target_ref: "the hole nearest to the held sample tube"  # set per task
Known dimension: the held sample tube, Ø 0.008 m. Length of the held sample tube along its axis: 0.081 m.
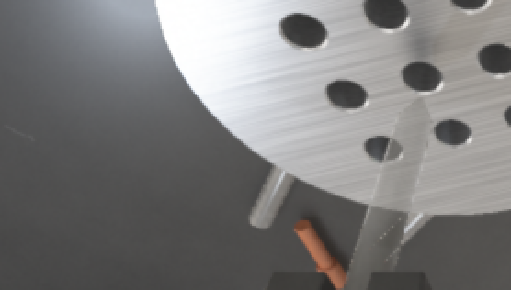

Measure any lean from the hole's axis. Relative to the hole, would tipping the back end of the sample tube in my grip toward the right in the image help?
Yes
